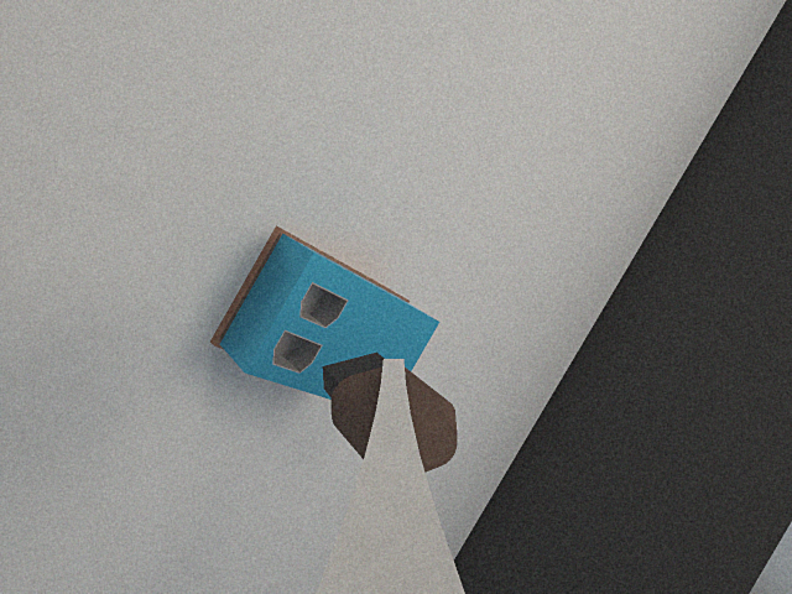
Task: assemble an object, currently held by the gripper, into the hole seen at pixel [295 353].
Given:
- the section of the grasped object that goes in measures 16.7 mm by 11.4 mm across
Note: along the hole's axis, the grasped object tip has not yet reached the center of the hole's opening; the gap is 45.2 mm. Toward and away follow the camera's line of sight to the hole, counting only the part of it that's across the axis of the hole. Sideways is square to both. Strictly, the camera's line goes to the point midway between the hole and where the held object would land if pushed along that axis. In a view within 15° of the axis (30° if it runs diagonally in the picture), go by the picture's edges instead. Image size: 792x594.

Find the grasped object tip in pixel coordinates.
(350, 376)
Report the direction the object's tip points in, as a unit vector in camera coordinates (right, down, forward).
[-0.51, -0.31, 0.80]
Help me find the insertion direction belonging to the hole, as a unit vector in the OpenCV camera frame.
[-0.60, -0.36, 0.72]
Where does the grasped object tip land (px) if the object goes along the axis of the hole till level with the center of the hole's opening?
(278, 315)
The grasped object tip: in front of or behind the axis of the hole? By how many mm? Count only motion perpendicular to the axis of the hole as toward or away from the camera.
16.6 mm in front
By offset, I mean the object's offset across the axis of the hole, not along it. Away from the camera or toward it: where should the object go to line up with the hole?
Away from it
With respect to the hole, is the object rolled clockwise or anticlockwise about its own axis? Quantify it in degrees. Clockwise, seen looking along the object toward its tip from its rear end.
35.4° anticlockwise
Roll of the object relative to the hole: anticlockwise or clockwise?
Anticlockwise
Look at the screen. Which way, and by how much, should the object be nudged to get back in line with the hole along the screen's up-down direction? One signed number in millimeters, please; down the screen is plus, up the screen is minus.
+6.0 mm
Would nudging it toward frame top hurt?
Yes
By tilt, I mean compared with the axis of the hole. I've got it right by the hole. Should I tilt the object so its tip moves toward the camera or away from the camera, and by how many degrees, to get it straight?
Tip toward the camera, 7.2°
